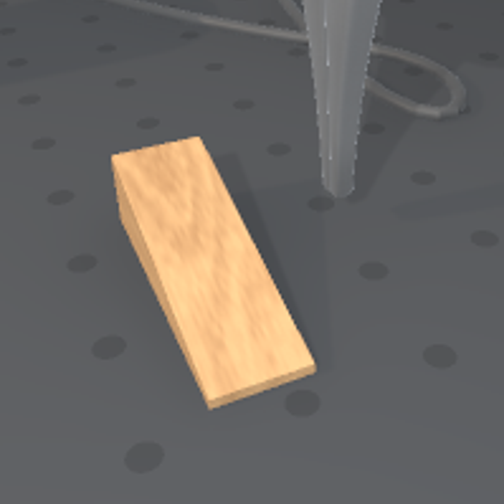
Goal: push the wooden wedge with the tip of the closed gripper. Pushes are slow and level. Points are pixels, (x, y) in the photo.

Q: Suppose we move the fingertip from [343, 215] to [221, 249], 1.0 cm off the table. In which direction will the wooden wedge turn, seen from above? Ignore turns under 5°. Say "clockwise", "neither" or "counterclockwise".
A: clockwise
